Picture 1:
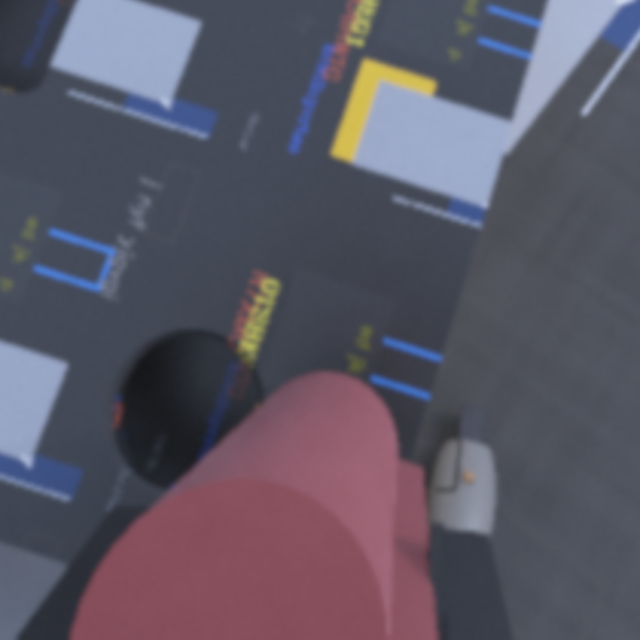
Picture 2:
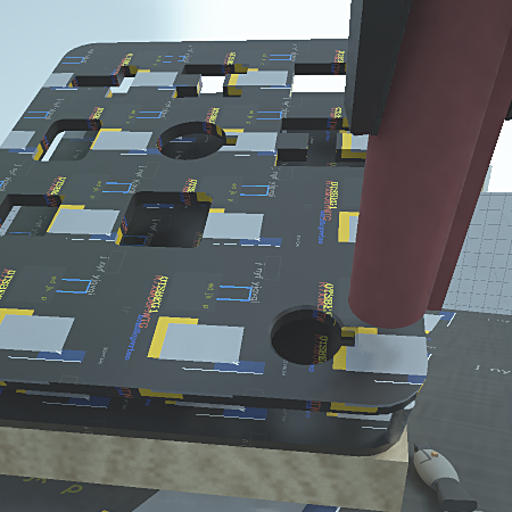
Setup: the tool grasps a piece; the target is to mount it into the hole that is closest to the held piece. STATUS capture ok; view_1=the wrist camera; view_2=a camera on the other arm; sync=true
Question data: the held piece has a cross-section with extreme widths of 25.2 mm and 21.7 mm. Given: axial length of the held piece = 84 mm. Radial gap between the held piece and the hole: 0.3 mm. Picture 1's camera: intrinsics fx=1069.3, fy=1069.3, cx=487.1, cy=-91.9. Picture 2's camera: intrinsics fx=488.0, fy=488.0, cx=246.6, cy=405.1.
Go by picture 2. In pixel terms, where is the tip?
(387, 301)
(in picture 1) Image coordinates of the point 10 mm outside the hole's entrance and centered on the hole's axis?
(171, 425)
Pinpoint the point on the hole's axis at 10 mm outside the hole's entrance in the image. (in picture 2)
(308, 311)
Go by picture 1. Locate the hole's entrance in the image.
(185, 412)
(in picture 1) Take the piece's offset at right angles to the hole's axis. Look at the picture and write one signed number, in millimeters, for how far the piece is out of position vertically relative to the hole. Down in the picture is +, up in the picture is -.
+3.6 mm
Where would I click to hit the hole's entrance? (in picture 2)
(306, 333)
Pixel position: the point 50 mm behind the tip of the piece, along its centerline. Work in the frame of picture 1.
(283, 537)
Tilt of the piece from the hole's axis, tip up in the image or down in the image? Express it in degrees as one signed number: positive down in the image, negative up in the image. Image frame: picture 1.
4
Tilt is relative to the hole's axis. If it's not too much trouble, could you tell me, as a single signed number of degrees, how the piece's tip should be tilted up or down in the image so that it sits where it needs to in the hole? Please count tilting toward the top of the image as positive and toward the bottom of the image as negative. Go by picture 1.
+4°
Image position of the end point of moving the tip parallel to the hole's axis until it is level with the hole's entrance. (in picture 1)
(327, 435)
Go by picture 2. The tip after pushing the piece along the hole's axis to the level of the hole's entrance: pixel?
(380, 330)
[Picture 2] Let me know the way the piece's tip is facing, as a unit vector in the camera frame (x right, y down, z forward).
[0.07, 0.59, 0.80]
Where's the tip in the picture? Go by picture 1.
(321, 454)
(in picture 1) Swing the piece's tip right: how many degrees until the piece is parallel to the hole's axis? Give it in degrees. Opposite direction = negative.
0
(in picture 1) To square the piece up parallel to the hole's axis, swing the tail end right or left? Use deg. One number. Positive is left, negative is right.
0
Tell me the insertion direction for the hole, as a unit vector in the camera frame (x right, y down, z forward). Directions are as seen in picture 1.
[-0.07, 0.26, 0.96]
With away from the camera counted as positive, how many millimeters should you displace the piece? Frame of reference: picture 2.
-5.1 mm
